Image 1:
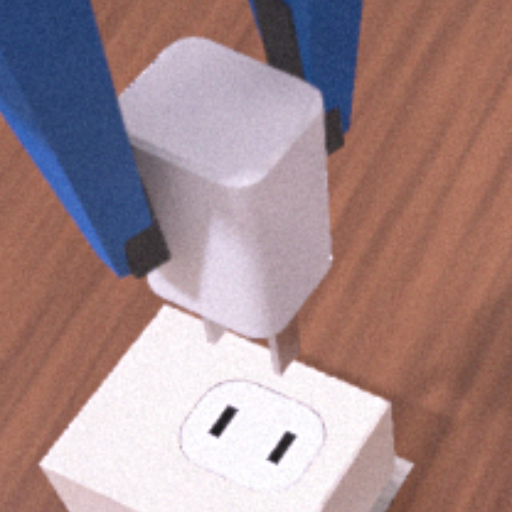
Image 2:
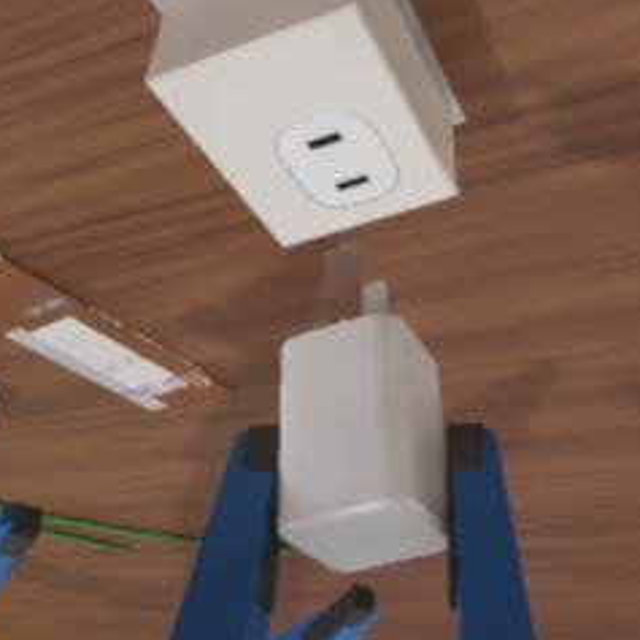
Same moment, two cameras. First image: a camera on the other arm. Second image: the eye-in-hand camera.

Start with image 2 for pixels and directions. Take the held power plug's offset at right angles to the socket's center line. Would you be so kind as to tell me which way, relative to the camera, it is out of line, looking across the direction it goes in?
Away from the camera
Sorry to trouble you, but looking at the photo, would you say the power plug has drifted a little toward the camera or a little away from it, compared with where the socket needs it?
away
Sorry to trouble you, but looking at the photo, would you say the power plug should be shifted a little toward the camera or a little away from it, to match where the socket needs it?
toward
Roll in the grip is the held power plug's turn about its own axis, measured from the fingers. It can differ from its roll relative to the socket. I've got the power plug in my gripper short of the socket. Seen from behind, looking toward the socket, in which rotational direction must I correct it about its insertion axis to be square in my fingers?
Clockwise
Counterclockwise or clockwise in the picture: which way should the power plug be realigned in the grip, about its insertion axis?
clockwise
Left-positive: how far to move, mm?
4.0 mm
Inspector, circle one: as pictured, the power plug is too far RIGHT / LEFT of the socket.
Right
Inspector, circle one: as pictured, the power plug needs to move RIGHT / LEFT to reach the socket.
Left
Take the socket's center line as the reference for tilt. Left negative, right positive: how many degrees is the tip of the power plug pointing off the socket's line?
-3°
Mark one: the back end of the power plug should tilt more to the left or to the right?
left
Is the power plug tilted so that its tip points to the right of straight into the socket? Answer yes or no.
no
